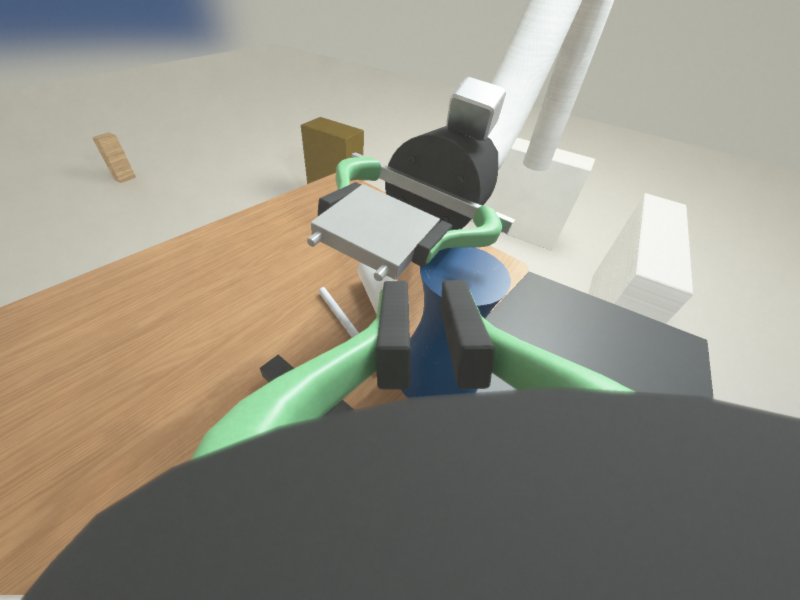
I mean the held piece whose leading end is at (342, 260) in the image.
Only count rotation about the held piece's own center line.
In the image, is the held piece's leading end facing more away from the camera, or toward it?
Toward
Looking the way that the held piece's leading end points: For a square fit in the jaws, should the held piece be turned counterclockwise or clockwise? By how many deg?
0°
